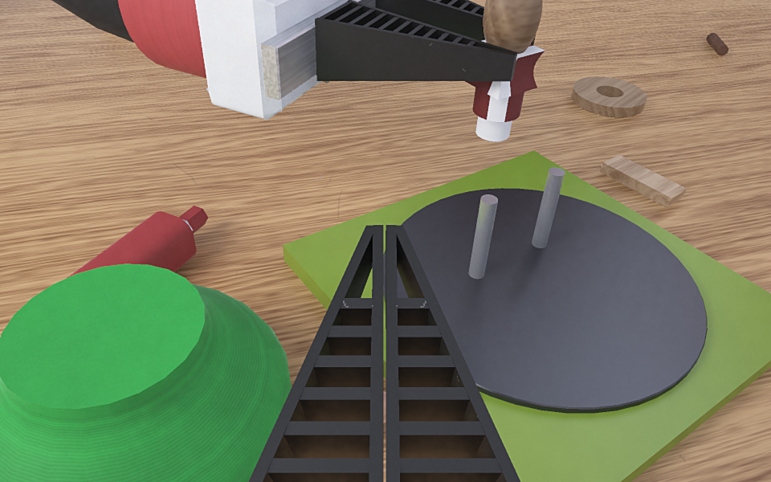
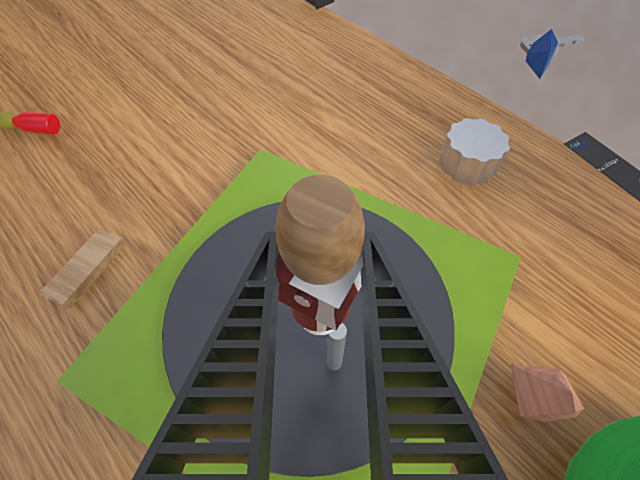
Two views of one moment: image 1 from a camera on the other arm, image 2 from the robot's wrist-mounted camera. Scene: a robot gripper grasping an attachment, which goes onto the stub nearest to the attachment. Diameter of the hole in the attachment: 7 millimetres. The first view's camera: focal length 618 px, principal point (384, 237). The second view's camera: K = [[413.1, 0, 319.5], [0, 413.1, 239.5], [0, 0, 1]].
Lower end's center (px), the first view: (492, 133)
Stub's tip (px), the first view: (489, 199)
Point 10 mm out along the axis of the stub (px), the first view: (493, 176)
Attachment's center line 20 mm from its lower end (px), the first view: (501, 81)
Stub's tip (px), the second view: (337, 330)
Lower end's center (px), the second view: (320, 315)
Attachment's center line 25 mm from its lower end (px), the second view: (320, 275)
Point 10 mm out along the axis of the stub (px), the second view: (338, 319)
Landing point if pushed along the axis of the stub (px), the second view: (320, 342)
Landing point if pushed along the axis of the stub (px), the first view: (483, 188)
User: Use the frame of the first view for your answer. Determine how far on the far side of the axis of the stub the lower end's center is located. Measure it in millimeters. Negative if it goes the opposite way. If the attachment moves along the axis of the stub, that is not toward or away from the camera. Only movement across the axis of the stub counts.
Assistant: +7
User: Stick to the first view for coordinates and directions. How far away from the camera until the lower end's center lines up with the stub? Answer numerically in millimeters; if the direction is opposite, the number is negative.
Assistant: -7
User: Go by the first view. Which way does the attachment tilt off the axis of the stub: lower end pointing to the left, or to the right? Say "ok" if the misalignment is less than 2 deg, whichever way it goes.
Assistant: ok
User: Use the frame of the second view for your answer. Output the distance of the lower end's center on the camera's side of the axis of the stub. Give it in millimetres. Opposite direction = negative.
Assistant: +5
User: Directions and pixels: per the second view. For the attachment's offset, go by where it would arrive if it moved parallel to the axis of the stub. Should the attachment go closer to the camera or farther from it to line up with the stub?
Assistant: Farther
